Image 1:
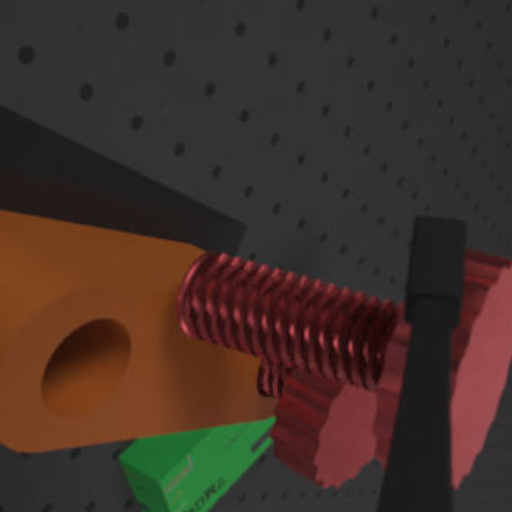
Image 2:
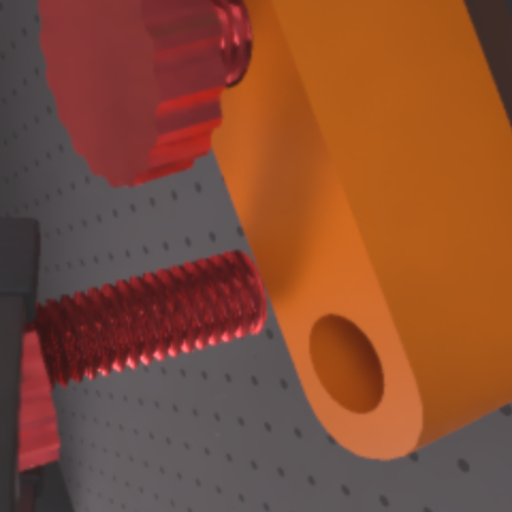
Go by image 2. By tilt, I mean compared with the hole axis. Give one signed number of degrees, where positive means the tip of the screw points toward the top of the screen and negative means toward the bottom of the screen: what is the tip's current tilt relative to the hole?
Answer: -6.1

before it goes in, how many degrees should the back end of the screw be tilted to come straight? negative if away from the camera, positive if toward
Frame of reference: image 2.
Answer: +9.0°

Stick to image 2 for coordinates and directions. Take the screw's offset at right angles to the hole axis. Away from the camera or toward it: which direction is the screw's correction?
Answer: Toward the camera.

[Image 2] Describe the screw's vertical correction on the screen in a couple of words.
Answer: Move it down

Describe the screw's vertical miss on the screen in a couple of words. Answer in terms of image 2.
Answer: Too far up
